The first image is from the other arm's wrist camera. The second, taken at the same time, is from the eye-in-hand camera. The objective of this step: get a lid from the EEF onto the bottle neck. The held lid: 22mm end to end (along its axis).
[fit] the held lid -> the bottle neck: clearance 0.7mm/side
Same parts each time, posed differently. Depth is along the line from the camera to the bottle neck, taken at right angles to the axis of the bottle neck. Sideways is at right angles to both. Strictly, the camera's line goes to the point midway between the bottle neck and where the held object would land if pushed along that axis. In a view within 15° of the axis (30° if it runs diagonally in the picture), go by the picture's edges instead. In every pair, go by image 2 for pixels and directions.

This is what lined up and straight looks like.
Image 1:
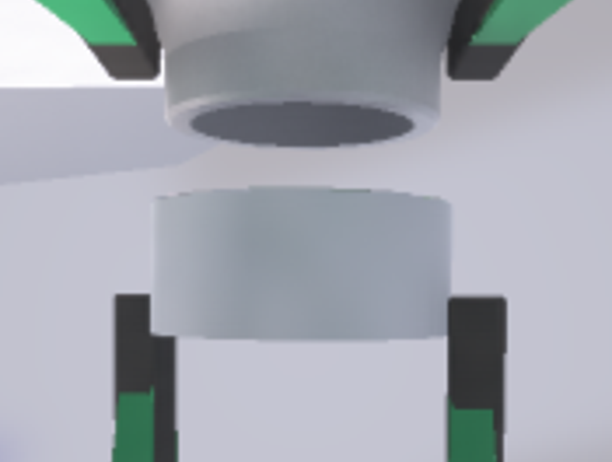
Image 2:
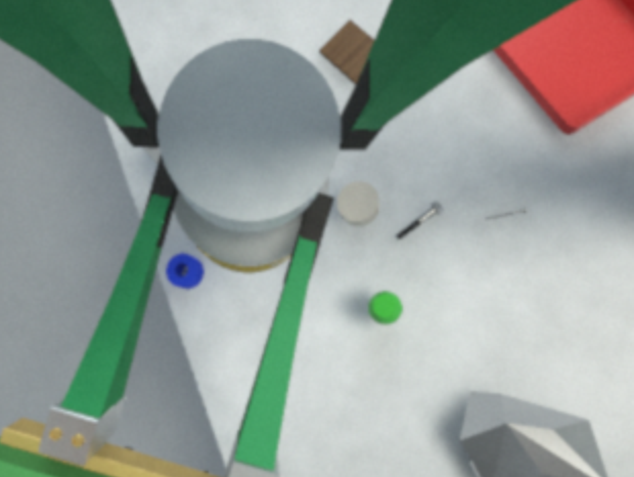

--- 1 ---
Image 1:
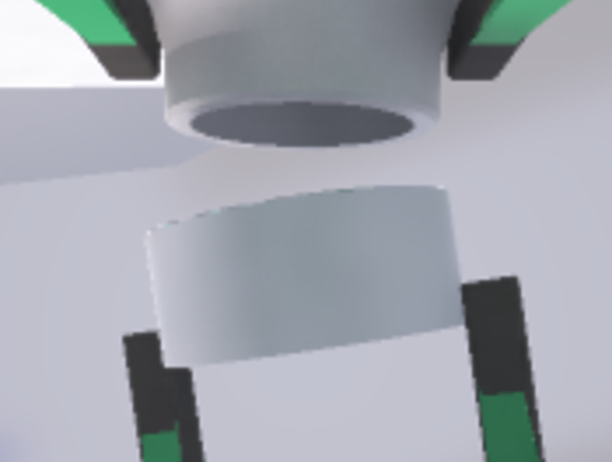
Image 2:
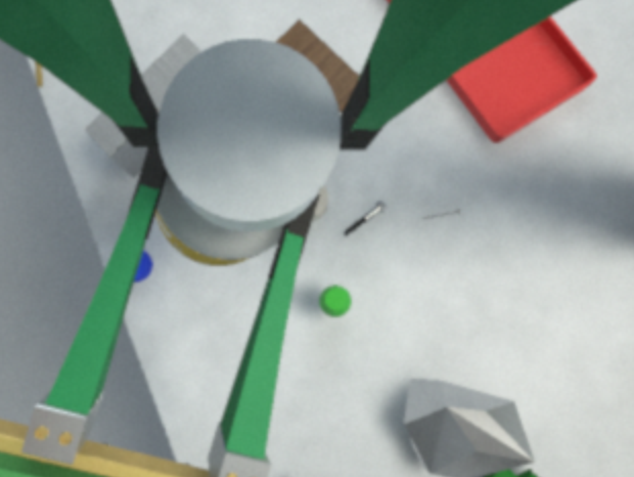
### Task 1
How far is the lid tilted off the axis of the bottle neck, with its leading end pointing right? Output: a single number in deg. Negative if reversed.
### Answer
8.3

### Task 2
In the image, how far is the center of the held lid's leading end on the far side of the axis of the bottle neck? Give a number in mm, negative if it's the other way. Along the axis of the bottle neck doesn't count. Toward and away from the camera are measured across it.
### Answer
-2.0

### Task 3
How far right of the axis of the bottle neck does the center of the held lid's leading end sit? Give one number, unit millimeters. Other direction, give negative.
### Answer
1.2
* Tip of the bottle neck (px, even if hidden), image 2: (242, 158)

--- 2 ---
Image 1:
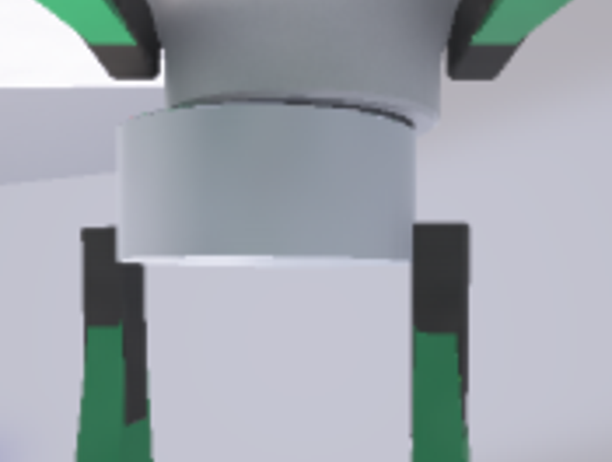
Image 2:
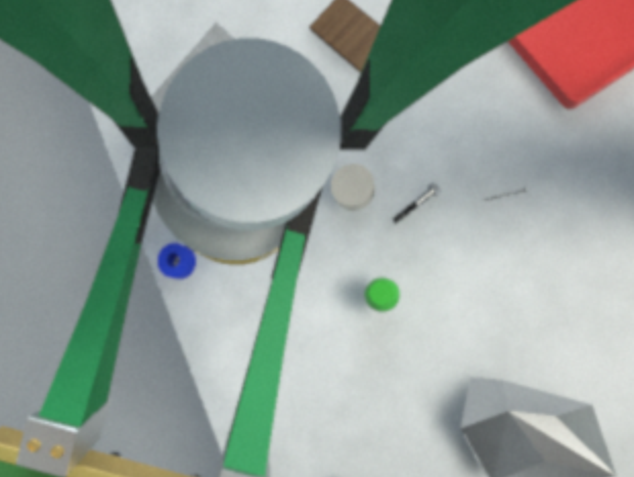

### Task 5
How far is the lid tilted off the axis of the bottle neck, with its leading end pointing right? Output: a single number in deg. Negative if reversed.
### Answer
0.0

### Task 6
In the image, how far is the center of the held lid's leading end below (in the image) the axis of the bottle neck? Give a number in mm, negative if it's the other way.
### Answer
-0.2

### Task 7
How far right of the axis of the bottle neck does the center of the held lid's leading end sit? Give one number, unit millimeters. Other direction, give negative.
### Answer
6.2

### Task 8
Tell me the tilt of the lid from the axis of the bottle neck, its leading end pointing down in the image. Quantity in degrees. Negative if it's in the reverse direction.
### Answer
0.0
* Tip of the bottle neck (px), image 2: (230, 153)

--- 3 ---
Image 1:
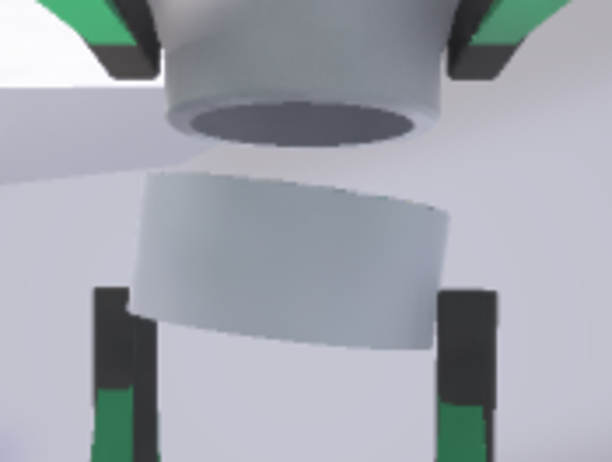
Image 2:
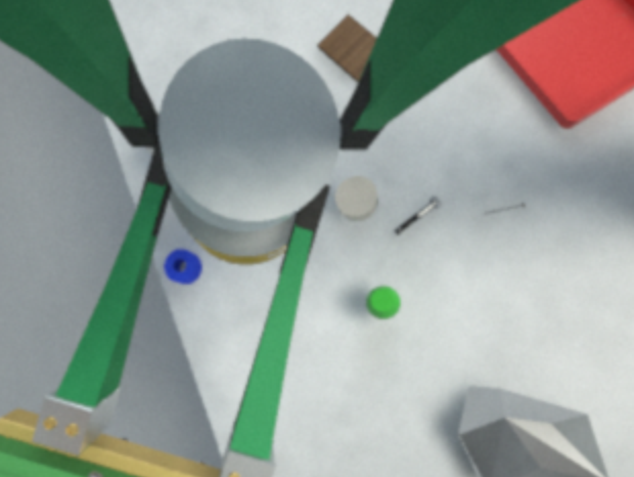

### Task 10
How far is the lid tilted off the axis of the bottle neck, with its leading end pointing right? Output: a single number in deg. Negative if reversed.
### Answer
-6.8

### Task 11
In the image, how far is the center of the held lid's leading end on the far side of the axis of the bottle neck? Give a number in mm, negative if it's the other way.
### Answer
-3.9

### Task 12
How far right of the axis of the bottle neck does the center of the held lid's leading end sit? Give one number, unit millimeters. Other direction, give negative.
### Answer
-0.5

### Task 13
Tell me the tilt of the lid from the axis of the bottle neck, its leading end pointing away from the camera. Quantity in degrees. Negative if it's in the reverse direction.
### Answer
0.3
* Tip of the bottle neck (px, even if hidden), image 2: (244, 152)
